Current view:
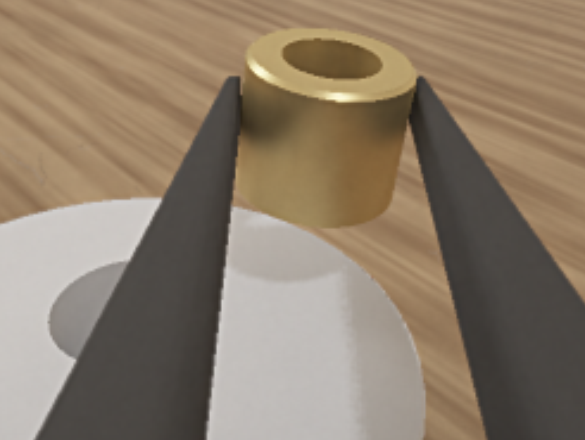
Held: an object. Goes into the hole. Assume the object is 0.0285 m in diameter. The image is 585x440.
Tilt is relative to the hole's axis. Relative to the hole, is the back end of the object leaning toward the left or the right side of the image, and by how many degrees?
Toward the right side, 6.1 degrees
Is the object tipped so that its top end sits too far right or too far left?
right
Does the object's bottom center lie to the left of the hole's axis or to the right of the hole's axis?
Right
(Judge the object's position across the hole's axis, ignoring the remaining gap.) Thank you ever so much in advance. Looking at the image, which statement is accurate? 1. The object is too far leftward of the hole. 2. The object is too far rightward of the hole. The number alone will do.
2
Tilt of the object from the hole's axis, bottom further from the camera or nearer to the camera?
Further
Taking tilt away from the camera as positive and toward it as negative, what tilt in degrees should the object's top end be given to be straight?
+1.6°
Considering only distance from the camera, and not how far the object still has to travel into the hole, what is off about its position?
It is too far from the camera
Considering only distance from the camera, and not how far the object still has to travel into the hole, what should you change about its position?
Move it closer to the camera
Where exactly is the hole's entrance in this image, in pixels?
[133, 308]
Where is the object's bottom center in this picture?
[313, 181]
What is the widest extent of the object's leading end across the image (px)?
159
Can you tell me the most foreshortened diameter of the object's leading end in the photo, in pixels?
83
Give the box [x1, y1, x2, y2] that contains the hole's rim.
[48, 259, 215, 368]
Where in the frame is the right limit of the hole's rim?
[215, 303]
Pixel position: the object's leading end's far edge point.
[304, 142]
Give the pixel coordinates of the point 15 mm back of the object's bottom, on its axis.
[324, 106]
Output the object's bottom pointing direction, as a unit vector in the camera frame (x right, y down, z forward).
[-0.10, 0.88, 0.46]
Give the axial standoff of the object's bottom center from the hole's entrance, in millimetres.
18.6
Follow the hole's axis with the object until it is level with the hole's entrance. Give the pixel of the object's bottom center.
[312, 265]
